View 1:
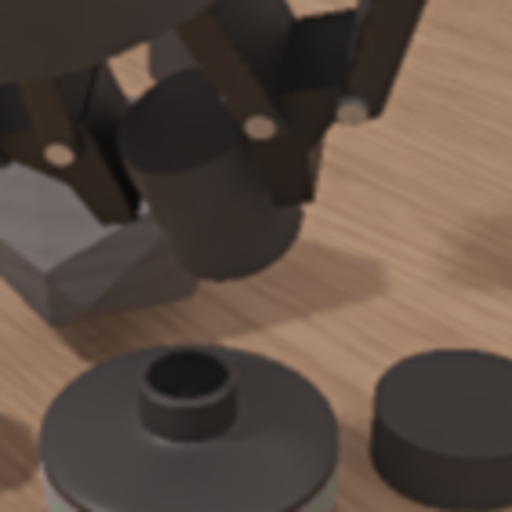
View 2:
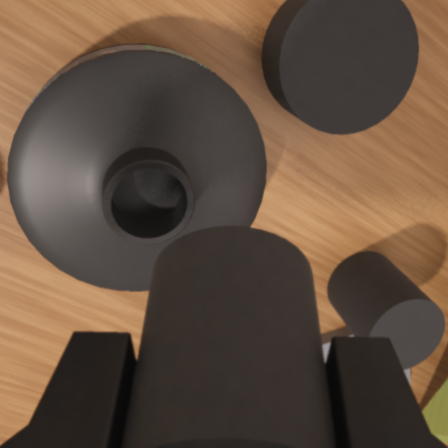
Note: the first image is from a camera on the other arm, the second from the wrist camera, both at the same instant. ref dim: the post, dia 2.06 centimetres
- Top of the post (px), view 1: (187, 374)
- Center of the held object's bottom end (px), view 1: (238, 229)
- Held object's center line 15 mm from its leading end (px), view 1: (212, 175)
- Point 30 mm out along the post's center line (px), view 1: (184, 248)
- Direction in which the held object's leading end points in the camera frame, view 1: [0.37, 0.54, 0.75]
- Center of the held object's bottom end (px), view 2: (232, 279)
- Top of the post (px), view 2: (149, 204)
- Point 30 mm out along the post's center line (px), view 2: (164, 275)
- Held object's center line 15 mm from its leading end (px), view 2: (230, 367)
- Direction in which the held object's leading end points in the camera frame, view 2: [0.01, -0.64, 0.77]
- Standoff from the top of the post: 35.1 mm
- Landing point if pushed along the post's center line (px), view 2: (196, 197)
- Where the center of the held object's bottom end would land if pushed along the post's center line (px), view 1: (237, 379)

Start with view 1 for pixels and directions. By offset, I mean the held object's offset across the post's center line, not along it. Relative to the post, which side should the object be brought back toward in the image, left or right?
Left

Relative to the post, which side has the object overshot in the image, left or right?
Right

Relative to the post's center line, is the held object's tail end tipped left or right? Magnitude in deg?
18.3° left

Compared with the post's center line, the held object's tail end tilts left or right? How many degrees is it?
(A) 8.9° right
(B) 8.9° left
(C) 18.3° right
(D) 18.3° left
D

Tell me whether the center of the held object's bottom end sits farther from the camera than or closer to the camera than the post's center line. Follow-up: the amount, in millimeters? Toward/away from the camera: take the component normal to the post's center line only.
1.9 mm closer

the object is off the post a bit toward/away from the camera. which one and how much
toward, 1.9 mm

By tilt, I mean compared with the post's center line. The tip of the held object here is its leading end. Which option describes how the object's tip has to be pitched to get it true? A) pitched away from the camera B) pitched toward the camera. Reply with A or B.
B

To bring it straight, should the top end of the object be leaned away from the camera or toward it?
Lean it 16.4 degrees away from the camera.
